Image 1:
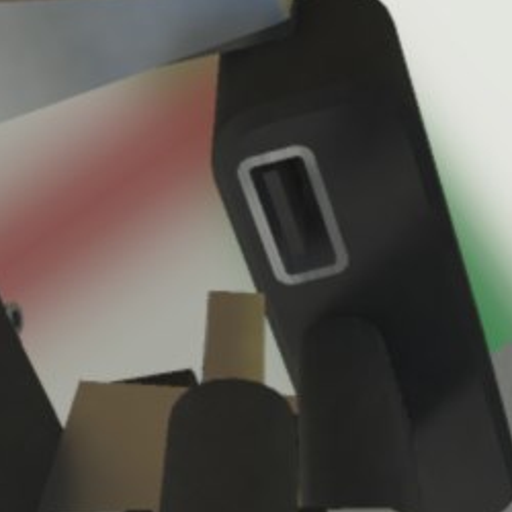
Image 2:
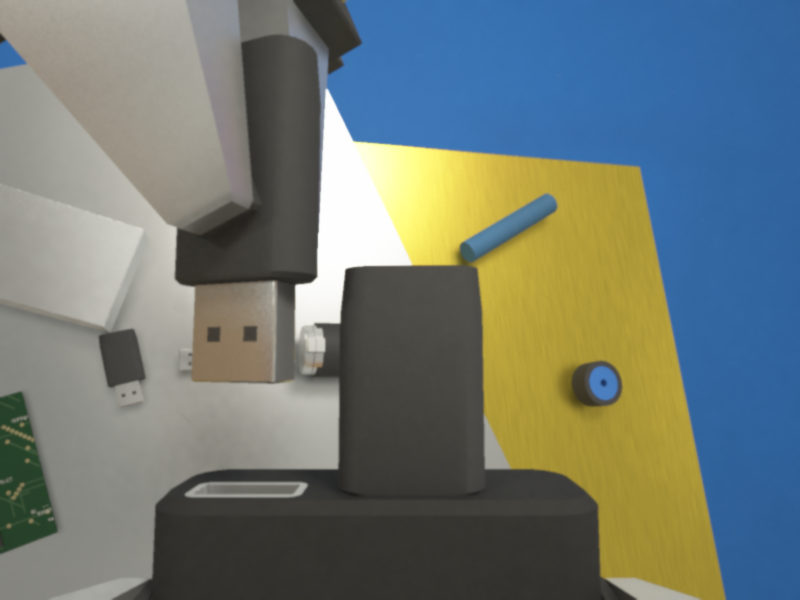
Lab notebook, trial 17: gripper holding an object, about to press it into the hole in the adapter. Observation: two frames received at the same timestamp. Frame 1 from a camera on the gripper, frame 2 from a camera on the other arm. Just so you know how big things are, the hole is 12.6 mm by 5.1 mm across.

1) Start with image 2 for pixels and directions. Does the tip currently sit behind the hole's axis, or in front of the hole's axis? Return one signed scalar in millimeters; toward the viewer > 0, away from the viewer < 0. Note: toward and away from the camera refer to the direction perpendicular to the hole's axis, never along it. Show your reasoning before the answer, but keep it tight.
Image 2: tip at [242, 381], hole at [248, 489]
Image 1: tip at [231, 349], hole at [294, 216]
Let g be the gap along the axis, d the offset away from image 2's camera, and s the offset to the right in image 2
s ≈ -1.1 mm
In image 2 it looks 12.4 mm out along the axis: 0.97 g + 0.24 d = 12.4
In image 1 it looks -5.4 mm across the axis (right is positive): 0.86 d + 0.51 s = -5.4
Solving: g = 14.2 mm, d = -5.6 mm
So: 5.6
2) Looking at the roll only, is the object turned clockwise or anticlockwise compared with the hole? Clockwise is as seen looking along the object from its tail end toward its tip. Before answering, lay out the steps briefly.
Across its tip, its midline runs from [203, 380] to [284, 382]
Matched to the hole, that would run from [192, 381] to [292, 381]
So it's rolled about 21° clockwise
So: clockwise
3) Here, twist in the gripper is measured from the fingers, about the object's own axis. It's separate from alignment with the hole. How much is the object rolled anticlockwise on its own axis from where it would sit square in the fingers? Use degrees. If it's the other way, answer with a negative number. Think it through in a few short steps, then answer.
Across its tip, its midline runs from [203, 380] to [284, 382]
Square in the fingers, that would run from [200, 381] to [287, 382]
So it's rolled about 5° clockwise
So: -5
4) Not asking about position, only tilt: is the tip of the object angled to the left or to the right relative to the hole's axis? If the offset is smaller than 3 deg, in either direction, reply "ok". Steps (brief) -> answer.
Tip at [242, 381]
30 mm back along its center line: [249, 142]
If it were straight, that would be at [249, 142]
The difference has a component of 0.1 px to the left
At about 8.27 px/mm, that's 0.1 / 8.27 = 0.0 mm
Its tail end leans asin(0.0 / 30) = 0° that way
So: ok
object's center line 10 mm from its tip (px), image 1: [227, 453]
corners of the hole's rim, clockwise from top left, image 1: [247, 167], [301, 153], [339, 263], [286, 276]
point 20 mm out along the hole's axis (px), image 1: [301, 384]
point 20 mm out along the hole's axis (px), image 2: [252, 334]
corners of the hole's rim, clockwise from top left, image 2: [191, 495], [206, 484], [300, 484], [293, 495]
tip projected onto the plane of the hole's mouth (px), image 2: [239, 502]
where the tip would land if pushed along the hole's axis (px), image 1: [236, 236]
